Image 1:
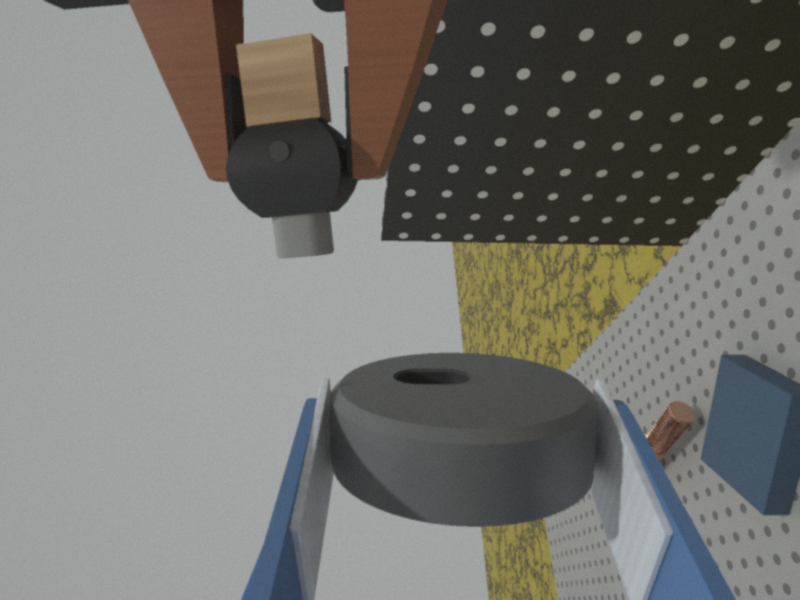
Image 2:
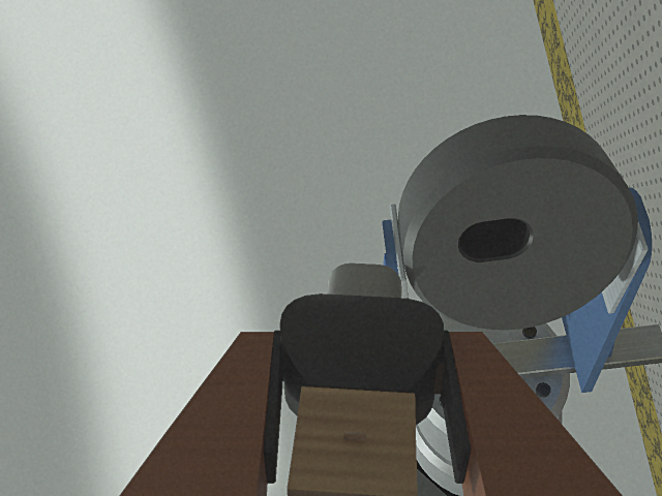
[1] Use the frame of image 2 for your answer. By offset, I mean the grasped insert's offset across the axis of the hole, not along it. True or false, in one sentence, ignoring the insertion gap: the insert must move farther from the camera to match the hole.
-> True, it must move farther from the camera.
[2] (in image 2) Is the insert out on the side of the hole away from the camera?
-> No
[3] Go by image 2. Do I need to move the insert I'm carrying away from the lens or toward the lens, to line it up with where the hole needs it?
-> I need to move it away from the lens.
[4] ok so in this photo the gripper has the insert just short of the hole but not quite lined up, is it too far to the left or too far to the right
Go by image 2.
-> too far to the left
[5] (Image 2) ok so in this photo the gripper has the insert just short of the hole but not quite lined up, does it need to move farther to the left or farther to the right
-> farther to the right
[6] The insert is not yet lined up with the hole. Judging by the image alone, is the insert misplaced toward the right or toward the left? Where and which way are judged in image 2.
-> Toward the left
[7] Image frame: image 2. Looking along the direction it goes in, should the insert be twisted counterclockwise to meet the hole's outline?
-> Yes.
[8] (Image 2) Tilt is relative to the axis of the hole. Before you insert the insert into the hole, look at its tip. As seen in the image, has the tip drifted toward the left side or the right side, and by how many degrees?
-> The right side, 5 degrees
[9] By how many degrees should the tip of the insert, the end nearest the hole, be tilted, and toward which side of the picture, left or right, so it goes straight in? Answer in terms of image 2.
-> 5° to the left
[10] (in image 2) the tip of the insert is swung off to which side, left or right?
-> right
